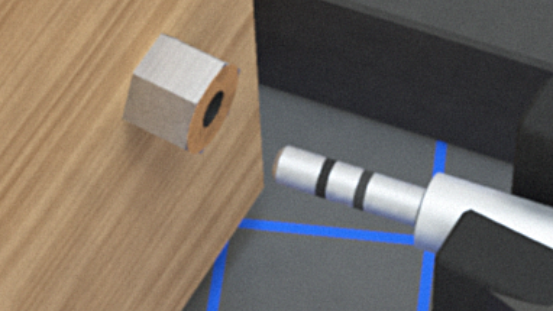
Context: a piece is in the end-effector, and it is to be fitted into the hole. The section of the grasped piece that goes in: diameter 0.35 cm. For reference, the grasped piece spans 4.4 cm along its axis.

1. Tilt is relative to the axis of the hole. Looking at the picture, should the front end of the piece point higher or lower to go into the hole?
higher
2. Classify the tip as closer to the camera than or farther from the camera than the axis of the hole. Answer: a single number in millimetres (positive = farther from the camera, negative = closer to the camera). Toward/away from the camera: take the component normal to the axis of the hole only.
0.9
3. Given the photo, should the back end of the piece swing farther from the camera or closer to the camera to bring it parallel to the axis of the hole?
closer
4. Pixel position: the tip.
[277, 162]
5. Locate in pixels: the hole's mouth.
[212, 108]
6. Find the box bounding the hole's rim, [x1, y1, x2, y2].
[201, 89, 223, 128]
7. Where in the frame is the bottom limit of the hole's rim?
[203, 127]
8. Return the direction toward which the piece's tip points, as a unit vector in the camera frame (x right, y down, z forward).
[-0.94, -0.30, 0.15]
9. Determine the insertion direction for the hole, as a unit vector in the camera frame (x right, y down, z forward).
[-0.88, -0.43, 0.21]
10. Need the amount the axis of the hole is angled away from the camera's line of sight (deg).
72.1 degrees
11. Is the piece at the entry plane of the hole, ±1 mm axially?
no
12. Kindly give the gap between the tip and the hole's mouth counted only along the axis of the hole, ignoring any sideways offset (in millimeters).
7.2 mm
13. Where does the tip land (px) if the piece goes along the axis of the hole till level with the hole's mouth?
[206, 128]
